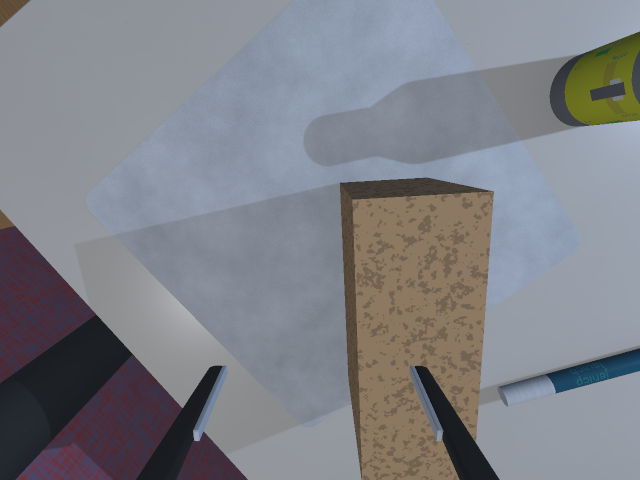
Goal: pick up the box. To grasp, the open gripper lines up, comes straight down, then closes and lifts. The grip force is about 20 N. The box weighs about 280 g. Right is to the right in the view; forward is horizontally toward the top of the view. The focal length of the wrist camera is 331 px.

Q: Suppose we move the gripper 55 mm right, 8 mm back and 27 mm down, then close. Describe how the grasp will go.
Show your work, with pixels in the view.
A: Open fingertips: [342, 350] and [495, 350]
Their height above the table: 91 mm
Way in: clear.
The fingers overlap it by 7 mm from their tips.
Width at the pads: 65 mm
Once gripped, the pads press on it head-on.
Weight: about 280 g
Center of mass: [398, 314], 3 mm horizontally from the middle of where it's gripped
The pads can hold that.
Answer: It's held firmly, and lifts cleanly.

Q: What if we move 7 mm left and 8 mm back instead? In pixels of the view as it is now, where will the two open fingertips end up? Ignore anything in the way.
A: [213, 383] and [392, 383]

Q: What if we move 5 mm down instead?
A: [230, 361] and [406, 362]

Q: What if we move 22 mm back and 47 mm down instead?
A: [250, 351] and [387, 352]

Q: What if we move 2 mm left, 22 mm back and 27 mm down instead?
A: [238, 373] and [390, 373]
